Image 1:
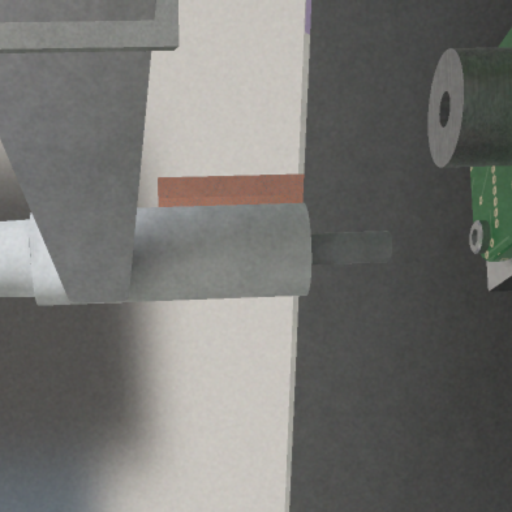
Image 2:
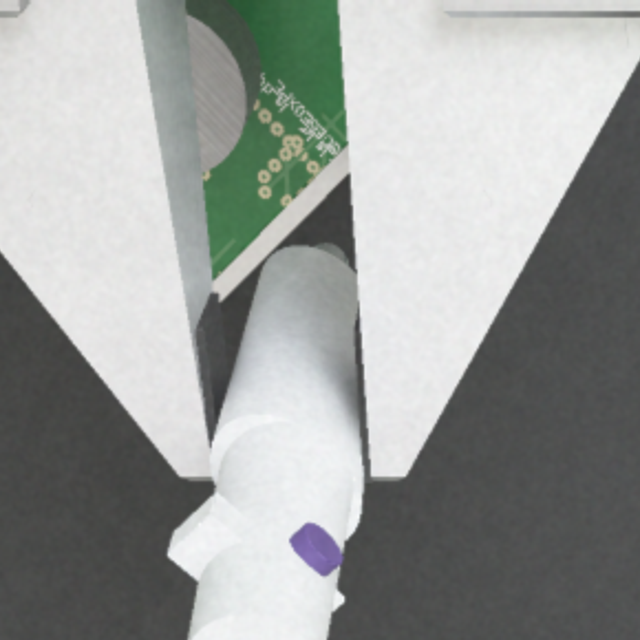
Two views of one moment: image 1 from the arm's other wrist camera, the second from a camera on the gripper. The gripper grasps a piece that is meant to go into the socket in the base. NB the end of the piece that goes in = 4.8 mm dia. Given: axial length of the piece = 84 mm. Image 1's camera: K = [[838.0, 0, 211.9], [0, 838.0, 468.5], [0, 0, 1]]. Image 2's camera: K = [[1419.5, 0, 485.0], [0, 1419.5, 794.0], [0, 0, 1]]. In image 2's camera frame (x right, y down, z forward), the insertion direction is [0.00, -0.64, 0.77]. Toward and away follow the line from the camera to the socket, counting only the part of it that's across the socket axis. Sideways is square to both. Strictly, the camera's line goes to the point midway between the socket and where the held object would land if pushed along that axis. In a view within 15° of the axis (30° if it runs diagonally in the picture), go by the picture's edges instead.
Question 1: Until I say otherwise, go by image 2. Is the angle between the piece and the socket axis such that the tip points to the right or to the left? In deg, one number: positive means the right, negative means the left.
-1
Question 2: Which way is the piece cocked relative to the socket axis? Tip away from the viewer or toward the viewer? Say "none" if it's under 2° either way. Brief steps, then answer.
Tip at (327, 263)
50 mm back along its center line: (291, 457)
If it were straight, that would be at (278, 460)
The difference has a component of 8.2 px toward the viewer
At about 10.17 px/mm, that's 8.2 / 10.17 = 0.8 mm
Its tail end leans asin(0.8 / 50) = 1° that way, so its tip points away from the viewer
Answer: none
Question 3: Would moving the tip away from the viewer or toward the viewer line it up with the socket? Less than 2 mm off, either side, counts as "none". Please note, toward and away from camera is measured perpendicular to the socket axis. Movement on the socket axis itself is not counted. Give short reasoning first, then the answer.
Image 2: tip at (327, 263), socket at (168, 95)
Image 1: tip at (388, 246), socket at (444, 109)
Let g be the gap along the axis, d the offset away from image 2's camera, and s the offset to the right in image 2
s ≈ 23.3 mm
In image 2 it looks 3.0 mm out along the axis: 0.3 g + 0.93 d - 0.2 s = 3.0
In image 1 it looks 7.0 mm out along the axis: 0.95 g + 0.22 d - 0.21 s = 7.0
Solving: g = 11.5 mm, d = 4.5 mm
Answer: Toward
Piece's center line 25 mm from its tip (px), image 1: (231, 251)
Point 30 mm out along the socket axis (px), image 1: (262, 113)
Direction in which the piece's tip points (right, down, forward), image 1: [1.00, -0.05, 0.07]
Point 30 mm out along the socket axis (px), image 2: (116, 173)
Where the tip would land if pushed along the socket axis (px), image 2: (335, 230)
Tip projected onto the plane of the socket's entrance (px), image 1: (459, 244)
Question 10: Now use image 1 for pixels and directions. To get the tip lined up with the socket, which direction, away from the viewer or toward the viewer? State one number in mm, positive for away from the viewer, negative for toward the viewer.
11.7
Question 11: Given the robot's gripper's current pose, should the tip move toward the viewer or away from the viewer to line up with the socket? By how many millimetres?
Away, 11.7 mm
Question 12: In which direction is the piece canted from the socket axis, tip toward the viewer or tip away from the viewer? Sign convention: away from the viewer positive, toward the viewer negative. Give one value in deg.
1
